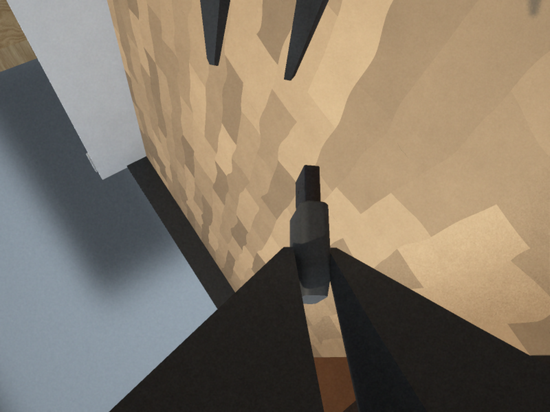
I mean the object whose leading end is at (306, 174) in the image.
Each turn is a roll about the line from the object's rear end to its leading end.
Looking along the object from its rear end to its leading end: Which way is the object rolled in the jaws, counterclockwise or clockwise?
Clockwise
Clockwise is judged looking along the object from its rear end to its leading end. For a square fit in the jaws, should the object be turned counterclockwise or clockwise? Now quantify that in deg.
Counterclockwise, 10°
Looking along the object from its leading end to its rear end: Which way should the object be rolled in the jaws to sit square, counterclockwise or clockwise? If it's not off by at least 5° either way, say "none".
Clockwise
